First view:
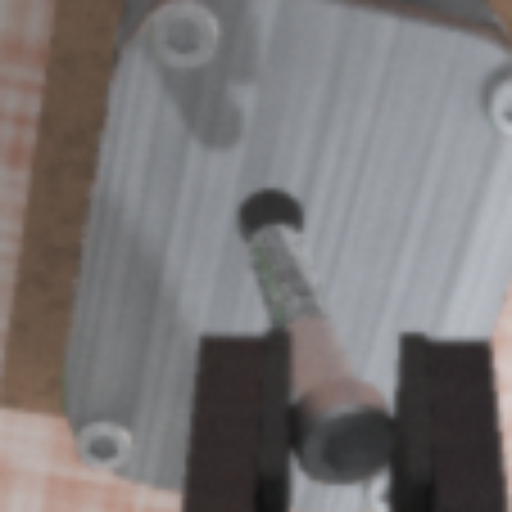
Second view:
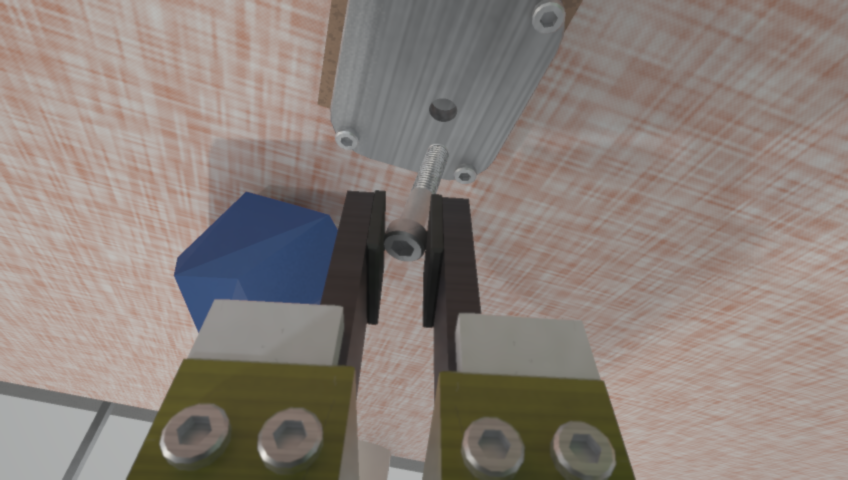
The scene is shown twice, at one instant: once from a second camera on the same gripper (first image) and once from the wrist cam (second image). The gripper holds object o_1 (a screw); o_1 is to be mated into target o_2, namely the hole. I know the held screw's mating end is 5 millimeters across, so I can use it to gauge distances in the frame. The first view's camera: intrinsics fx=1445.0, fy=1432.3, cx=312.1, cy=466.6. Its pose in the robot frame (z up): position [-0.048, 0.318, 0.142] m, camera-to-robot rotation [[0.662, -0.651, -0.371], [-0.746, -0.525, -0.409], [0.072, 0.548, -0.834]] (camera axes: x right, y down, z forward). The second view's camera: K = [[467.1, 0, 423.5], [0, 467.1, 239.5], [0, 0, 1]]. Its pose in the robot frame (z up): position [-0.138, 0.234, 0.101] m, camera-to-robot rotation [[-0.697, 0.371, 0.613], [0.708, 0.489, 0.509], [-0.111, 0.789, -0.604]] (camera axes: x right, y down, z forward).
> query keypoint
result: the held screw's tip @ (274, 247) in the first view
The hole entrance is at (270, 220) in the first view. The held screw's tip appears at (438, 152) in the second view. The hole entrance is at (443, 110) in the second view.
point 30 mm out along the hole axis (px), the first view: (288, 374)
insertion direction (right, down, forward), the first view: [-0.07, -0.55, 0.83]
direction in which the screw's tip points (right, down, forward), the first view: [-0.20, -0.62, 0.76]
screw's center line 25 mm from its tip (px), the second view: (409, 231)
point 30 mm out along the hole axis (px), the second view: (429, 208)
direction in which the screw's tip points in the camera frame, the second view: [0.24, -0.70, 0.67]
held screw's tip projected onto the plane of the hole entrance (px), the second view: (443, 119)
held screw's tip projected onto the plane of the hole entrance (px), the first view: (268, 196)
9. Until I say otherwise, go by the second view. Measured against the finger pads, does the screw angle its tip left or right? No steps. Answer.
right
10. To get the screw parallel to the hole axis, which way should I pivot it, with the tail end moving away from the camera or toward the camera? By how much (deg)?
away, 6°
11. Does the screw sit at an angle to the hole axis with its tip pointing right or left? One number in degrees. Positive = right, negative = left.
+8
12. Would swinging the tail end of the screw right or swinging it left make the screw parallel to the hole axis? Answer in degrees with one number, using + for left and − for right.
-8
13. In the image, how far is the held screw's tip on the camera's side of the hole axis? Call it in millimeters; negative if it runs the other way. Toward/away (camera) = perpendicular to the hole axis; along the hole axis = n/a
-2.5
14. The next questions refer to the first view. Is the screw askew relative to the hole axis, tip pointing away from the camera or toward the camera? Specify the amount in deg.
toward, 7°
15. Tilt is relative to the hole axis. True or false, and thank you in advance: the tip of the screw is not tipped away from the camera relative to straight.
True
